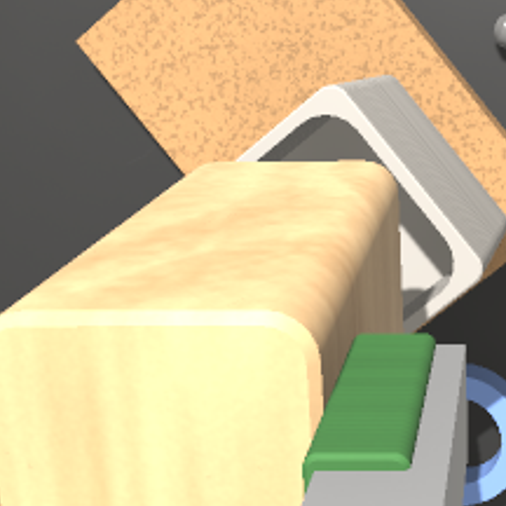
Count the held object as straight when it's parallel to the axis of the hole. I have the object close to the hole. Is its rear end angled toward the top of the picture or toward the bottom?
Bottom
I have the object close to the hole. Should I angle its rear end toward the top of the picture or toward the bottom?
Top
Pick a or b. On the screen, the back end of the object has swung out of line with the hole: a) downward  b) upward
a
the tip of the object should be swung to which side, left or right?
right
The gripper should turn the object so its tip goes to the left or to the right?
So the tip goes to the right.
